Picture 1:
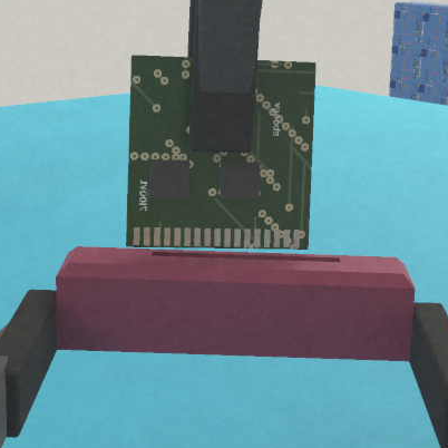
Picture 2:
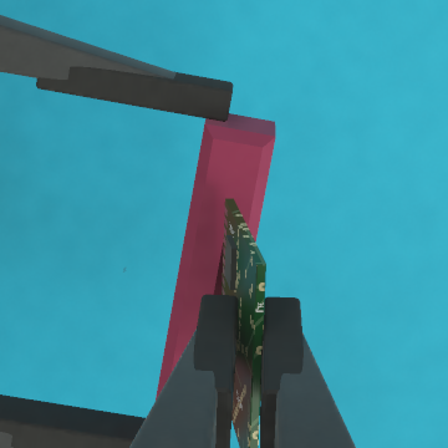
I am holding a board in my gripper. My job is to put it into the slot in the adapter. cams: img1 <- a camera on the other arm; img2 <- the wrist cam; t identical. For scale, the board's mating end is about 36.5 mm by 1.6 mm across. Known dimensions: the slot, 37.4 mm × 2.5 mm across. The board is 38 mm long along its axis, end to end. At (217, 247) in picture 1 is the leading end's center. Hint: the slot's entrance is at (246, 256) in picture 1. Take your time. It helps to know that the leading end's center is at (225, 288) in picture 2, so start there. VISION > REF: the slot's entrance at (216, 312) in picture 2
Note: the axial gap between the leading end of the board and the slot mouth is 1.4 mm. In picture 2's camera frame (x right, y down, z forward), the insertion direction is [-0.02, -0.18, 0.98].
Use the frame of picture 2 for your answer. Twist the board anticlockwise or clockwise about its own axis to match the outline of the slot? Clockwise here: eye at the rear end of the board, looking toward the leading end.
Clockwise
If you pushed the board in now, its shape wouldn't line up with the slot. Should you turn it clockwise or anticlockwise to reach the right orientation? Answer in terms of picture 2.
Turn it clockwise.
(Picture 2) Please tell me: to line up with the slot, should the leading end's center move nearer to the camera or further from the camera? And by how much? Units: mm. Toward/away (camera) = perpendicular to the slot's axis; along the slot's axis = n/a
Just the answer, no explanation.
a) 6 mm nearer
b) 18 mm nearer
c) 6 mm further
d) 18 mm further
c
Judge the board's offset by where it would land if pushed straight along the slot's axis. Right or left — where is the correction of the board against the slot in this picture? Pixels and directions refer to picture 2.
Left
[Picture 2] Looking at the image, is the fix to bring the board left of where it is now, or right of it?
The fix is to bring it left.
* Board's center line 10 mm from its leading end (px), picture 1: (219, 197)
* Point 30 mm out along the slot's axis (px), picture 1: (251, 108)
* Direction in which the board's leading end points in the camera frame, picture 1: [-0.04, 1.00, 0.08]
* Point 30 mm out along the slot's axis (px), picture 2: (209, 375)
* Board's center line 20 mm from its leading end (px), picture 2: (241, 329)
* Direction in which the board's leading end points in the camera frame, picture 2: [-0.19, -0.21, 0.96]
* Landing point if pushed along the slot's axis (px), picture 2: (226, 286)
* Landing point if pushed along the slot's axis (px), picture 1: (217, 254)
